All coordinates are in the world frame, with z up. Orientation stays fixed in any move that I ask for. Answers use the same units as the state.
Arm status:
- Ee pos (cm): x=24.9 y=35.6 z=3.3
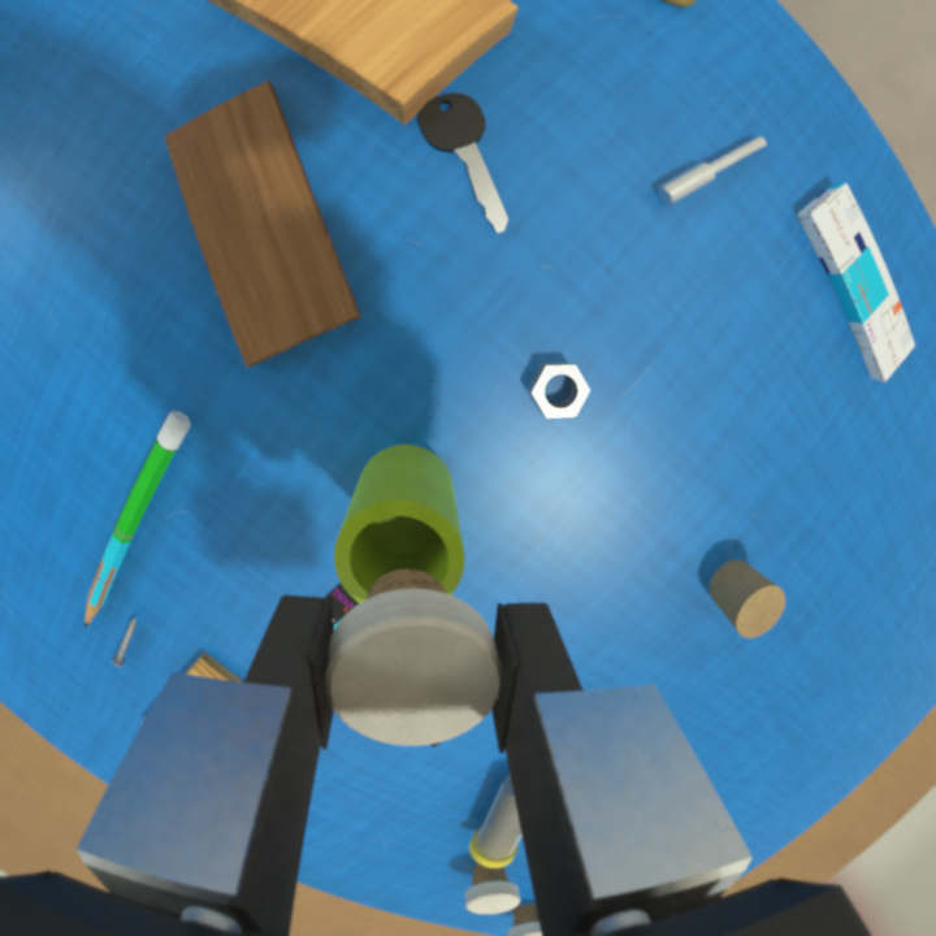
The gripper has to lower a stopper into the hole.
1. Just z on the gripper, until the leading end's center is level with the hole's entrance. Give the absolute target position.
x=24.9 y=35.6 z=2.3
